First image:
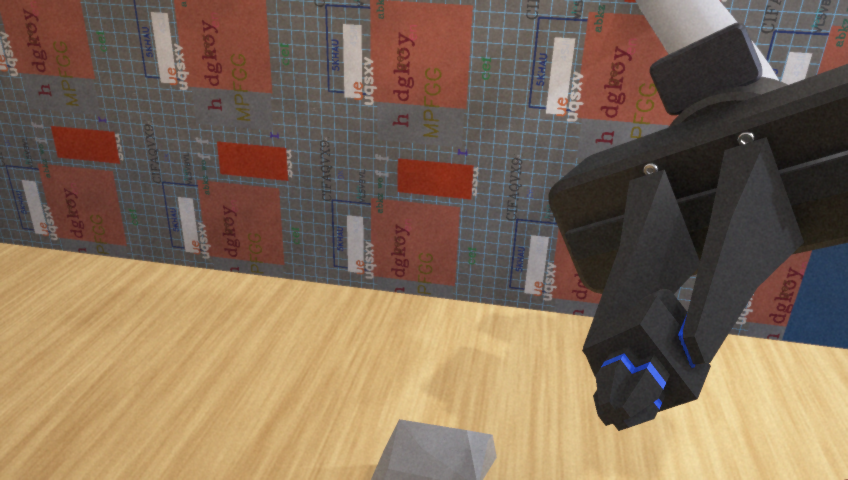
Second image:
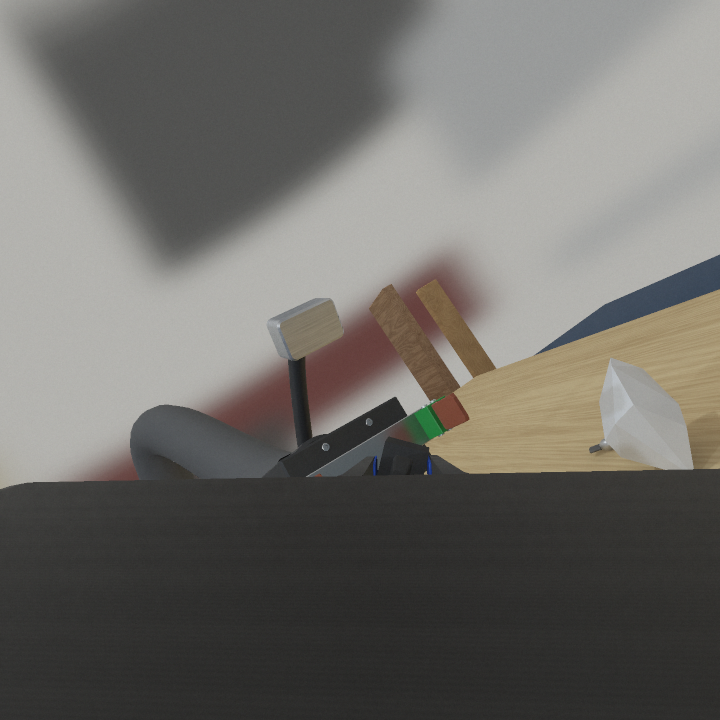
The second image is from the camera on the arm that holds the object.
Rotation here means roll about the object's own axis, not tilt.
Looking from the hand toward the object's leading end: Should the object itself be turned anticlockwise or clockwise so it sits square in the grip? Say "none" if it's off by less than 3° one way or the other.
anticlockwise

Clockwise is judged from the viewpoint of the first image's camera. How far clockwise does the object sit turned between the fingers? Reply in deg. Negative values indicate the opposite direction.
-16

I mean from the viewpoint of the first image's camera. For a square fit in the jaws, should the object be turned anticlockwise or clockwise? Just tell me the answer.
clockwise
